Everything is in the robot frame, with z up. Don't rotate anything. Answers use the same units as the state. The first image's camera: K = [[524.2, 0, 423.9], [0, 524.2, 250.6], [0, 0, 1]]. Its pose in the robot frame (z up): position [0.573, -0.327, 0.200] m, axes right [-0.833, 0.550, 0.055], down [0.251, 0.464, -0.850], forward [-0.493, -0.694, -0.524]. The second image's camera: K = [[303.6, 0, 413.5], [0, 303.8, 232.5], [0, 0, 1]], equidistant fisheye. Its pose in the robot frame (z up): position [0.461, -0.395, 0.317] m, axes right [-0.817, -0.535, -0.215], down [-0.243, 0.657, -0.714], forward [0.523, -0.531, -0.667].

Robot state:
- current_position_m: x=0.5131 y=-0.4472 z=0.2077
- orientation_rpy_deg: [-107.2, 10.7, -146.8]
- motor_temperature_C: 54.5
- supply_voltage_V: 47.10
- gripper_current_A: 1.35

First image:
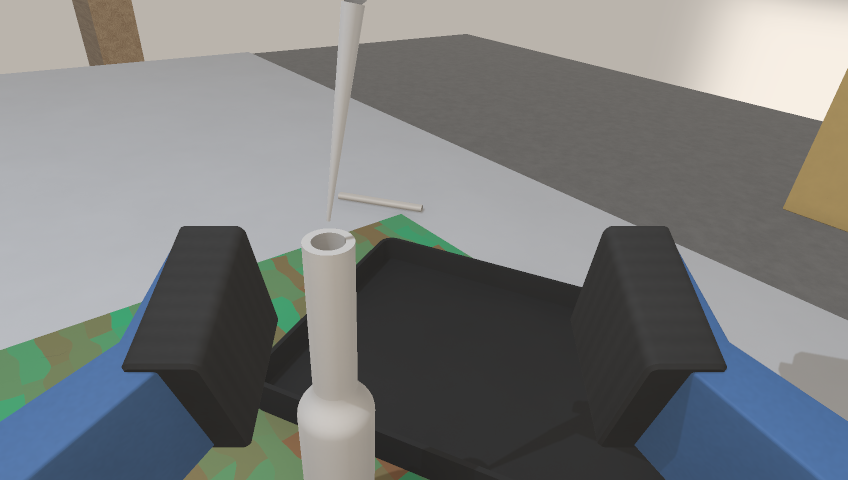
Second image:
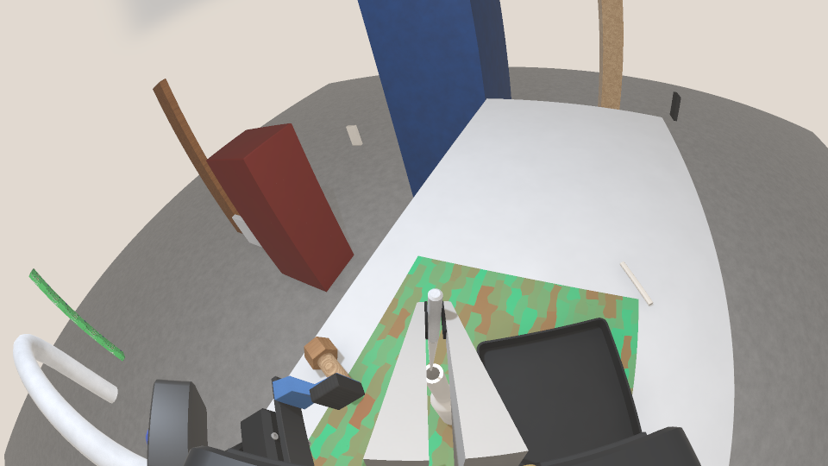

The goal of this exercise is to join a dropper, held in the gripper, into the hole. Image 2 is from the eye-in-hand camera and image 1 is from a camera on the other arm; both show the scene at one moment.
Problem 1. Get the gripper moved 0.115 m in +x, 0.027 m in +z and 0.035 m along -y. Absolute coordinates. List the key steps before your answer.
Now at x=0.5131 y=-0.4472 z=0.2077
Move by x=0.1150 y=-0.0350 z=0.0270
x: 0.5131 + 0.1150 = 0.6281
y: -0.4472 - 0.0350 = -0.4822
z: 0.2077 + 0.0270 = 0.2347
Final answer: x=0.6281 y=-0.4822 z=0.2347
